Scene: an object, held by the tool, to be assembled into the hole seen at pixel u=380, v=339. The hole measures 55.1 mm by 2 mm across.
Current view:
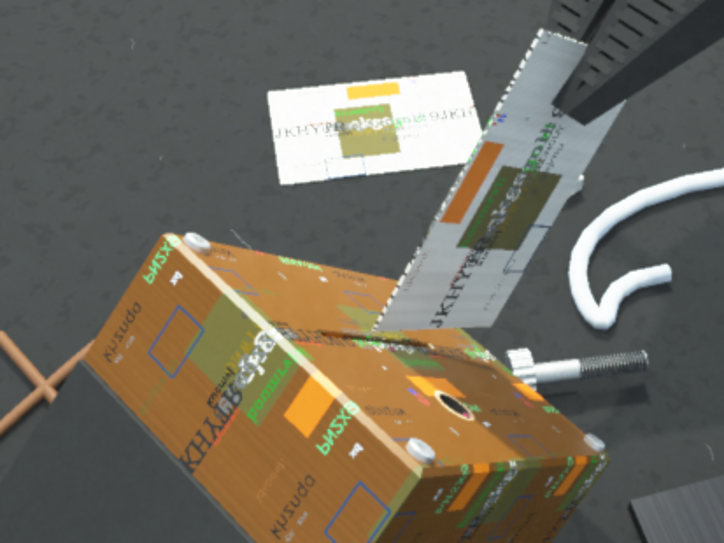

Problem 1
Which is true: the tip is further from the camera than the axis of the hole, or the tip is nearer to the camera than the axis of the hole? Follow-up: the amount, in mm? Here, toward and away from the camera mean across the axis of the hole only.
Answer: 21.3 mm further

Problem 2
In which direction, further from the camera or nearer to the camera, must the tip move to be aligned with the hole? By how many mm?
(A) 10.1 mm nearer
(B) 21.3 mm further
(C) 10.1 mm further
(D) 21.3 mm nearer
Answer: D

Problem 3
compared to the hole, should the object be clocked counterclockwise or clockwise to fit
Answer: counterclockwise

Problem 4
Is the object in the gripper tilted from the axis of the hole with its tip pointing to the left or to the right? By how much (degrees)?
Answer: 4° right

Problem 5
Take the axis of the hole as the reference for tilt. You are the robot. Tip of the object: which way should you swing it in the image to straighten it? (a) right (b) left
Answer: b

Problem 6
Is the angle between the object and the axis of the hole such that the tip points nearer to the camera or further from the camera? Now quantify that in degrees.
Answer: 8° further
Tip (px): (435, 328)
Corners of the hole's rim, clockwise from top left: (318, 330), (428, 343), (433, 347), (323, 335)
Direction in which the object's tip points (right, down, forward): [-0.48, 0.83, 0.30]
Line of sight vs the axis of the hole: 75°
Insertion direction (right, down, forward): [-0.56, 0.81, 0.16]
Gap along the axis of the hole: 5.4 mm
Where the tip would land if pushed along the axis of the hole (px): (424, 344)
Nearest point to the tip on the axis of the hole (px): (392, 322)
